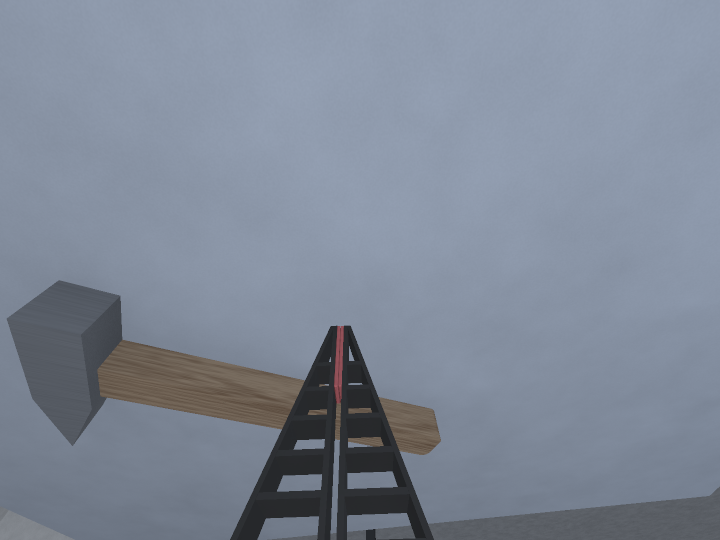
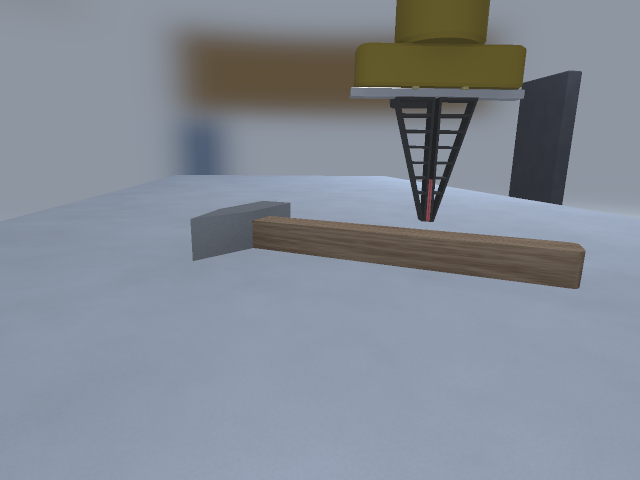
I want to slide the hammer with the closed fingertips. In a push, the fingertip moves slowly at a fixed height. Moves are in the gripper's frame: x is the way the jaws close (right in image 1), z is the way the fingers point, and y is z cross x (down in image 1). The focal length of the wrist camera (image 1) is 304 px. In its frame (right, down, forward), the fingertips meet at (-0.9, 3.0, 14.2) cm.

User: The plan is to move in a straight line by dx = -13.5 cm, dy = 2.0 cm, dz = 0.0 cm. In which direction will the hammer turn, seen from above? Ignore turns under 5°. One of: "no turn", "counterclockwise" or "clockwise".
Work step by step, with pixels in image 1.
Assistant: The push goes from (341, 334) to (75, 373).
In image 1, it goes mostly left.
The center of mass is at (106, 368). Projected to the push's height, it's at (102, 373).
The push's line passes through the center of mass.
Pushing left, through the center of mass, slides it with almost no turn.
Answer: no turn

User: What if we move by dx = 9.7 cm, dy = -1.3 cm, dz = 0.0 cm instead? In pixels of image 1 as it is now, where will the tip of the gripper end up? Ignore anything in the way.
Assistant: (560, 304)

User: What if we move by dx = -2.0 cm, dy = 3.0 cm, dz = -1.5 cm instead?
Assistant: (303, 402)

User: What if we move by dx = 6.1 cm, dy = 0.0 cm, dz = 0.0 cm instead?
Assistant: (472, 329)
